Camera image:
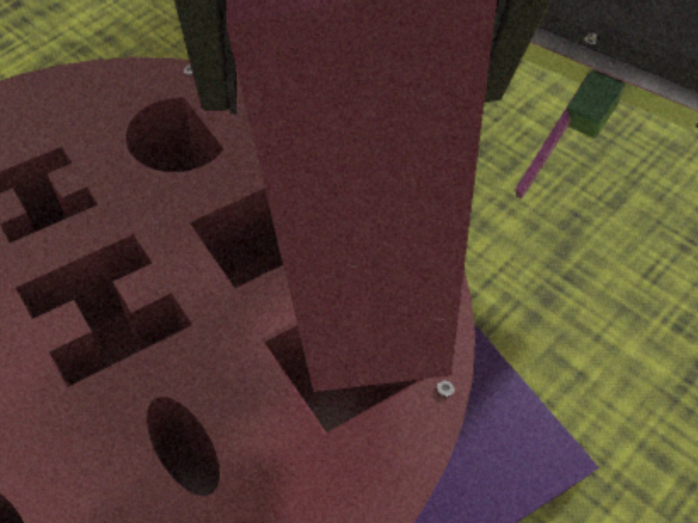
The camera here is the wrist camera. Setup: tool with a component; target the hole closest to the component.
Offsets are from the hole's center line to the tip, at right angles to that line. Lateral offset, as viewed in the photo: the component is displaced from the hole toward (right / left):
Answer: Right
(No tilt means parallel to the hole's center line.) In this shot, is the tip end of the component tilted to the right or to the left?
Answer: It's tilted to the right.
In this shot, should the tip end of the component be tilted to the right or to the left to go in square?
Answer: It should be tilted to the left.
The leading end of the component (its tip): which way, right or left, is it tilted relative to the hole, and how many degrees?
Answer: Right, 10°
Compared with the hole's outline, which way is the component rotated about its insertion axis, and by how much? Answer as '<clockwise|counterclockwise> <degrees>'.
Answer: clockwise 29
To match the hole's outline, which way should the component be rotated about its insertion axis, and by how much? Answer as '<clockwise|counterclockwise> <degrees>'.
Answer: counterclockwise 29
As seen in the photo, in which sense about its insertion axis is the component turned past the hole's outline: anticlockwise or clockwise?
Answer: clockwise
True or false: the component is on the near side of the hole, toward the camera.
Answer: True
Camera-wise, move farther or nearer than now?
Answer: Farther
